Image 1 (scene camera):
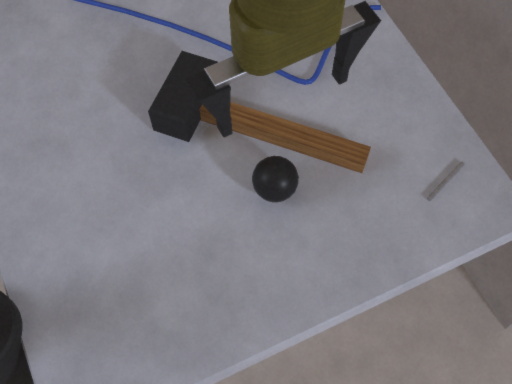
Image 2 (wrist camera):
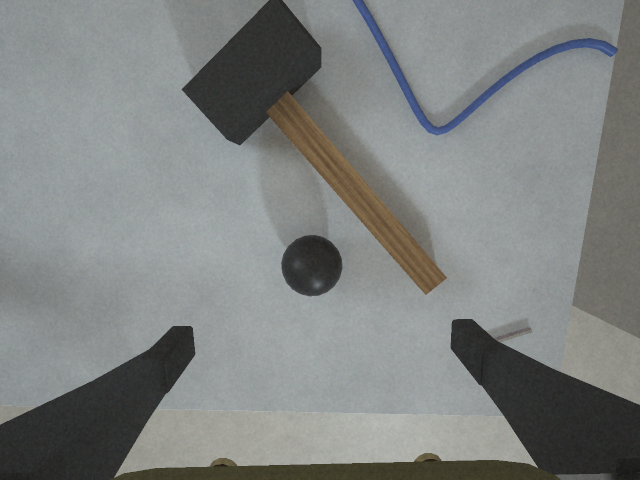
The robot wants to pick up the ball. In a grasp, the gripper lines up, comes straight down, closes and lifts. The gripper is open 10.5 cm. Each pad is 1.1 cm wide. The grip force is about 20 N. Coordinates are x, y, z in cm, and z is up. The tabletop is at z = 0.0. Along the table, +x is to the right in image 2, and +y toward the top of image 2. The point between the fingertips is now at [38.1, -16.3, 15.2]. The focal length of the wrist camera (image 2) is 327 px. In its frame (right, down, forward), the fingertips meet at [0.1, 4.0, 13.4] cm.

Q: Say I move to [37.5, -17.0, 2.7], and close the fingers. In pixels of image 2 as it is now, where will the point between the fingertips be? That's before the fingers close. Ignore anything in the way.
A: [312, 271]

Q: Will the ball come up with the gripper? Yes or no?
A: Yes
